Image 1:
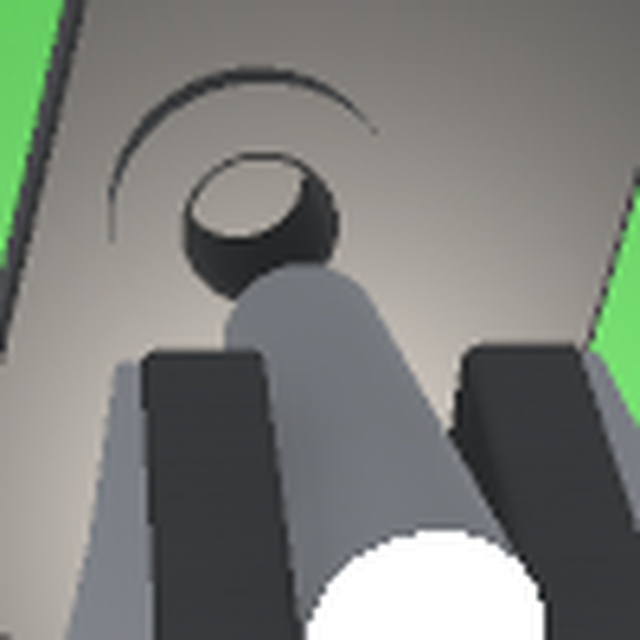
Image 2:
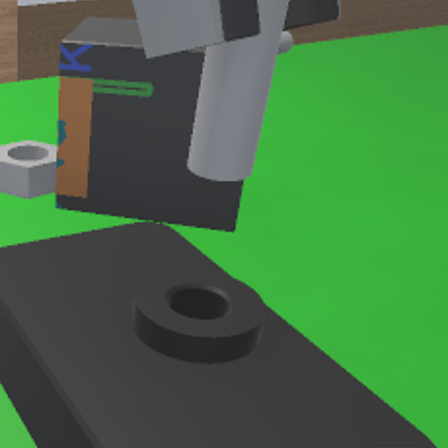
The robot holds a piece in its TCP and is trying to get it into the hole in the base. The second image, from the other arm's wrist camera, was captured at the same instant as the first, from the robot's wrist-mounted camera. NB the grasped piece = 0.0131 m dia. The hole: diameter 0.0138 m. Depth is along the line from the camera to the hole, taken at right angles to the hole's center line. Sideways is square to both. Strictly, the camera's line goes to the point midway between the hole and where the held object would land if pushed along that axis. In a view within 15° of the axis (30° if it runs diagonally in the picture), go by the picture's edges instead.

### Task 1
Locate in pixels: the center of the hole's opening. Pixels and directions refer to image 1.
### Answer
(260,229)
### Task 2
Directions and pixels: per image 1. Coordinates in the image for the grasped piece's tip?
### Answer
(302,341)
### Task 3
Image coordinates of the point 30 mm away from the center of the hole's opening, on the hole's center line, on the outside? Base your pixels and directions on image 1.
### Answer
(299,330)
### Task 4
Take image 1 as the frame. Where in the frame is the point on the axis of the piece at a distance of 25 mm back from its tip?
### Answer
(347,449)
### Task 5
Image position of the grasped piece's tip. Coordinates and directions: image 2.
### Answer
(219,167)
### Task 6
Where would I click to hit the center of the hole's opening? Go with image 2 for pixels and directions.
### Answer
(198,300)
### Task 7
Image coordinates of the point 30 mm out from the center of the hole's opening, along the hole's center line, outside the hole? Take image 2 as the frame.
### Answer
(217,180)
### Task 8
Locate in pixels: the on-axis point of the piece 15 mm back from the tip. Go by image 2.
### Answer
(232,97)
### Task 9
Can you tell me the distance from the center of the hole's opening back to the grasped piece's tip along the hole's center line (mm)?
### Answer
32.8
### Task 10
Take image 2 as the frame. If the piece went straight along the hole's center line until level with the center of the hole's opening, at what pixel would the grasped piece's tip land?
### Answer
(199,300)
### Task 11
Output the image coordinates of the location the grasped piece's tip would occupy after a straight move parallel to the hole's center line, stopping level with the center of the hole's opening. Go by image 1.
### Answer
(259,229)
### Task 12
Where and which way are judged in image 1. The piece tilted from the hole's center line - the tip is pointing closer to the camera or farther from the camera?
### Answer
Farther
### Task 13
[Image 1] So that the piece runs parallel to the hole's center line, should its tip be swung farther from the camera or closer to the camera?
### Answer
Closer
